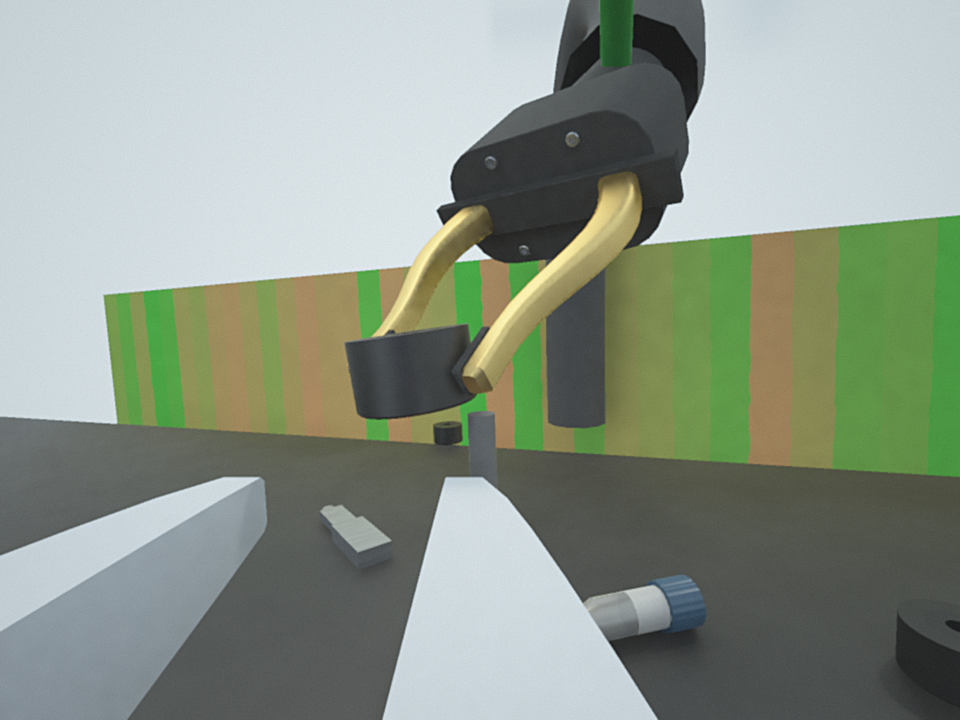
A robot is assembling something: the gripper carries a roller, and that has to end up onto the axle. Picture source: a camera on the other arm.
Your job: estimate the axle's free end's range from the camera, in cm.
12.3 cm
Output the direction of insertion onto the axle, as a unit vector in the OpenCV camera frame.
[0.04, 1.00, 0.08]
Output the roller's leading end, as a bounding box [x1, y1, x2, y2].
[357, 390, 478, 420]
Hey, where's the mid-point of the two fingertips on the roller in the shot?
(408, 381)
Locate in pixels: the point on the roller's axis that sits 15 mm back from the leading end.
(409, 348)
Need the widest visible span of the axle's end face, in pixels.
28 px
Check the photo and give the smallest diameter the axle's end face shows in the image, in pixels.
6 px
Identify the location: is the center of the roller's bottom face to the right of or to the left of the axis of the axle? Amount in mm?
left, 16.3 mm
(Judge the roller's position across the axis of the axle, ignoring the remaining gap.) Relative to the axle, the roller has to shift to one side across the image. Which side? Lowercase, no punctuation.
right
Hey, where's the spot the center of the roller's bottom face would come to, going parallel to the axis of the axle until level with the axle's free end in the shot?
(419, 416)
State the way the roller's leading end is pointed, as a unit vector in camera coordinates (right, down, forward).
[0.15, 0.98, 0.10]
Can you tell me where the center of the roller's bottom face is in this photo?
(419, 403)
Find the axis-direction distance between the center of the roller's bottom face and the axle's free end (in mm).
3.4 mm
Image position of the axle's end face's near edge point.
(482, 416)
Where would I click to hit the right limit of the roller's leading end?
(478, 394)
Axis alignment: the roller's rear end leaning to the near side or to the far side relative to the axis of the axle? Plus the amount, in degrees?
near side, 1°
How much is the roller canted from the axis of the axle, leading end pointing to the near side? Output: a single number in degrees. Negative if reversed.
-1
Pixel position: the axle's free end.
(481, 413)
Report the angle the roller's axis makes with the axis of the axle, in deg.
6°
